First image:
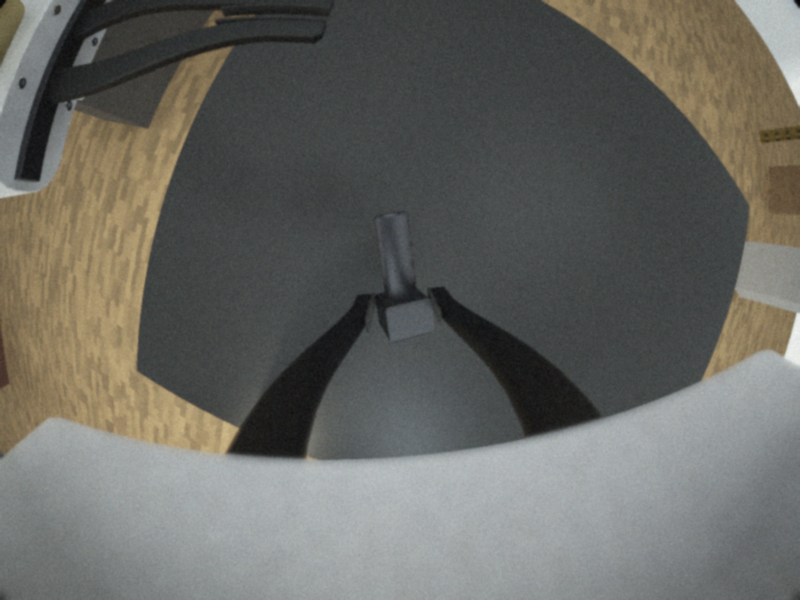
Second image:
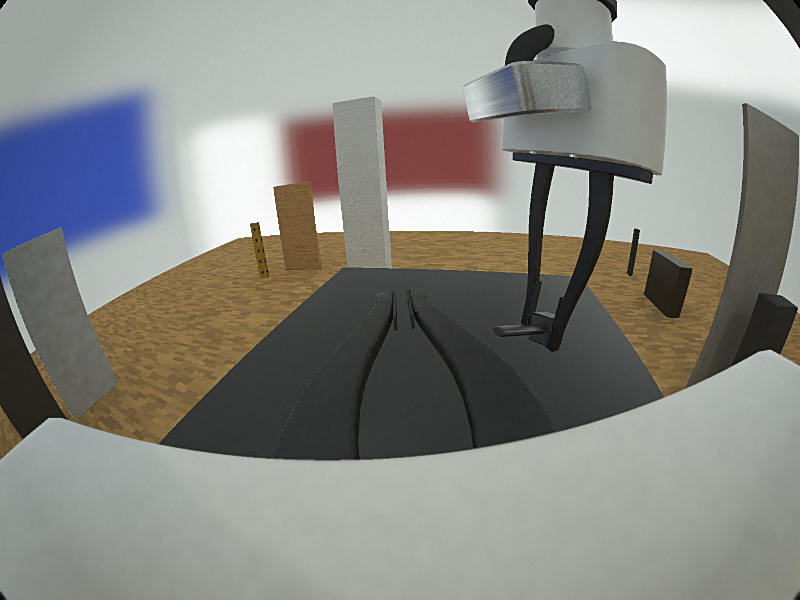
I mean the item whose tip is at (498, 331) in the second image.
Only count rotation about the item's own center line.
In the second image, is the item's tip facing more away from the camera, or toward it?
toward
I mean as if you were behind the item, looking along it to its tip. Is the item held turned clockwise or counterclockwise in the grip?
clockwise
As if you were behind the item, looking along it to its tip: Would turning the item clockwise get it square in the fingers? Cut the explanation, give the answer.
no
